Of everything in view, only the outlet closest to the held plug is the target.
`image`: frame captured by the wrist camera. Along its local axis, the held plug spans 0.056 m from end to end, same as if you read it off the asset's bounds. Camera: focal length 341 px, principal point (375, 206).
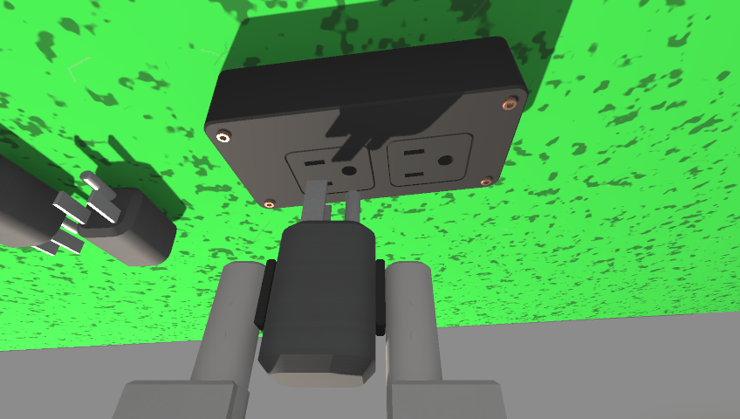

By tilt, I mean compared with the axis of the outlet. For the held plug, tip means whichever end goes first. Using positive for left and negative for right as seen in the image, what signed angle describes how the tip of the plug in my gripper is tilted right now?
-4°

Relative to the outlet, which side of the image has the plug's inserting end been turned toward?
Right

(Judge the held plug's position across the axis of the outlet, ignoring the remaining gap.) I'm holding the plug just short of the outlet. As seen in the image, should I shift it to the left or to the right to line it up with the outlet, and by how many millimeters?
To the left, 1.0 mm

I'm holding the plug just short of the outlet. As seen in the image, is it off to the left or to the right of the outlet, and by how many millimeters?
To the right, 1.0 mm

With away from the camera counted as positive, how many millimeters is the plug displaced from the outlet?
-4.2 mm

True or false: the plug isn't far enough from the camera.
True

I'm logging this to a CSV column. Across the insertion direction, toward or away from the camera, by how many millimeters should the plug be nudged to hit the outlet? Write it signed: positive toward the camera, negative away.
-4.2

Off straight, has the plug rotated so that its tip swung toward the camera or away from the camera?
Away from the camera

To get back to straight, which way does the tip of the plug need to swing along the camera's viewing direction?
Toward the camera

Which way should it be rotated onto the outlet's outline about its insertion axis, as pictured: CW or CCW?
CCW

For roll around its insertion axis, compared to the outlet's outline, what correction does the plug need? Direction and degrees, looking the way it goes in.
Counterclockwise 6°

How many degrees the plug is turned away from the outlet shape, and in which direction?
6° clockwise
